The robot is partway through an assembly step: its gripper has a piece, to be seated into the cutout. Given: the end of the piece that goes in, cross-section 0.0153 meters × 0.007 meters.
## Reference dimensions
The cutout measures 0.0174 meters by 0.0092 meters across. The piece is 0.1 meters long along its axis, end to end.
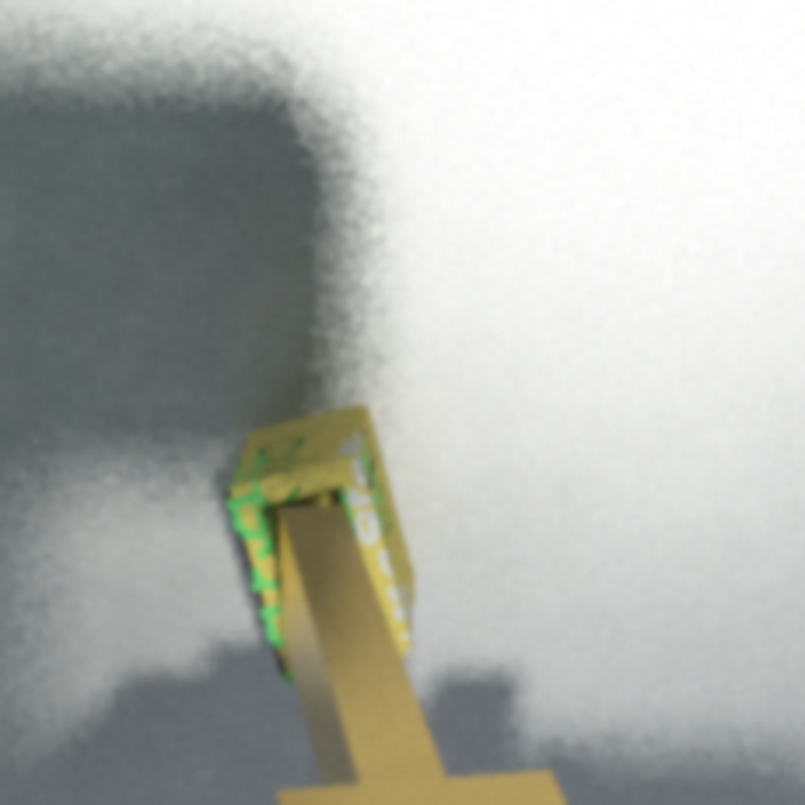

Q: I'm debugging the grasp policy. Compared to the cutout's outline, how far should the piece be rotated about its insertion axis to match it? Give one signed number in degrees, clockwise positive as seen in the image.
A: -14°
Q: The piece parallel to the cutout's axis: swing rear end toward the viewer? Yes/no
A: Yes
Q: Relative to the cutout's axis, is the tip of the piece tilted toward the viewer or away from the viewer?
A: Toward
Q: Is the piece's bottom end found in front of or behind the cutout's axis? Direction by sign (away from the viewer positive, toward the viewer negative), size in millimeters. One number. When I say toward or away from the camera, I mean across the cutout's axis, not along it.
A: -1.8
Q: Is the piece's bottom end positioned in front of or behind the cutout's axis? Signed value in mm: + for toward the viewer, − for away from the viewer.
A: 1.8
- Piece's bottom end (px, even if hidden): (311, 568)
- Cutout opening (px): (320, 573)
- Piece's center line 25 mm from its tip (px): (341, 663)
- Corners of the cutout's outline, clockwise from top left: (259, 510), (338, 490), (380, 635), (302, 654)
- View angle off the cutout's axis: 17 deg
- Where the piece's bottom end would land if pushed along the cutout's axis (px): (314, 556)
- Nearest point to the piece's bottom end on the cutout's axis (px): (318, 586)
